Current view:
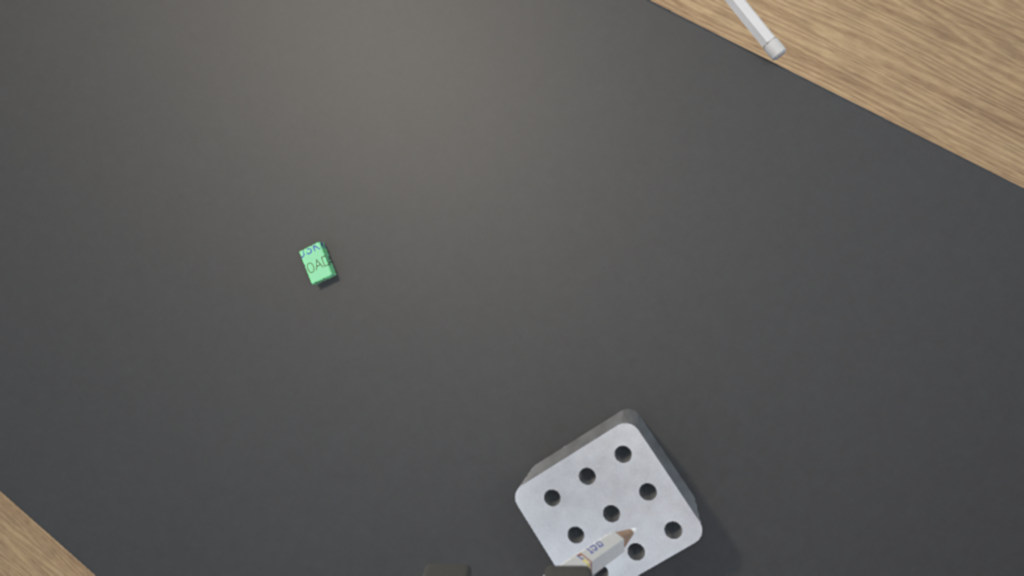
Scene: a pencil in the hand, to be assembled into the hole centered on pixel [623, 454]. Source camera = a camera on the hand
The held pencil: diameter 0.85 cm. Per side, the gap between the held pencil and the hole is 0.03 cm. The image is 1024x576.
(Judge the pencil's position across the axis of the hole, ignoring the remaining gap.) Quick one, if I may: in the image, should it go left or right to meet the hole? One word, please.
left
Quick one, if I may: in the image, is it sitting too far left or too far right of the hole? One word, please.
right
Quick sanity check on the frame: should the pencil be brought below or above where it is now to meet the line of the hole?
Above
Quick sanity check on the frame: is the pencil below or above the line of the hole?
Below
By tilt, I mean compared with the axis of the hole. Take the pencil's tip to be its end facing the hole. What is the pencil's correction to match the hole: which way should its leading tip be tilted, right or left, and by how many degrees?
Left, 21 degrees
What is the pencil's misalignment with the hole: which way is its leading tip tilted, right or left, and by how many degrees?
Right, 21 degrees
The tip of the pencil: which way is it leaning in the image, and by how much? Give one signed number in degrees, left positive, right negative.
-21°
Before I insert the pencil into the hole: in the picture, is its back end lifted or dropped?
Lifted
